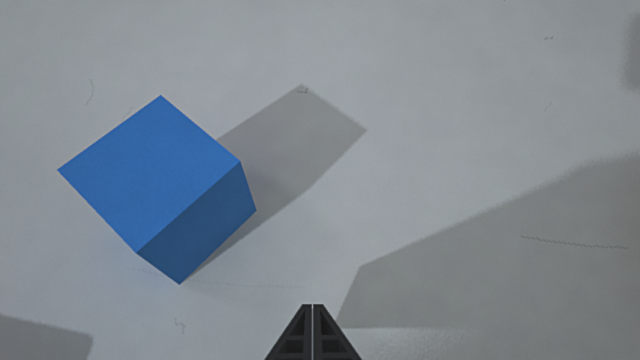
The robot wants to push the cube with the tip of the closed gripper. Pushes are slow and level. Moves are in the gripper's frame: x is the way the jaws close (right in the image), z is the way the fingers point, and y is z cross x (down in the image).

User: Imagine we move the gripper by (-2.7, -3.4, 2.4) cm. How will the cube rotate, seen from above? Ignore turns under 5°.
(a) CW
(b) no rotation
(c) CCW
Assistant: c

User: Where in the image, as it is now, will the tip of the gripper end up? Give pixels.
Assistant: (230, 197)

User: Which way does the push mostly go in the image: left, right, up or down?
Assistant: up

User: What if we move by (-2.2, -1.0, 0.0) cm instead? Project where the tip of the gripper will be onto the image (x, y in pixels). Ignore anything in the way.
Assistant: (232, 295)
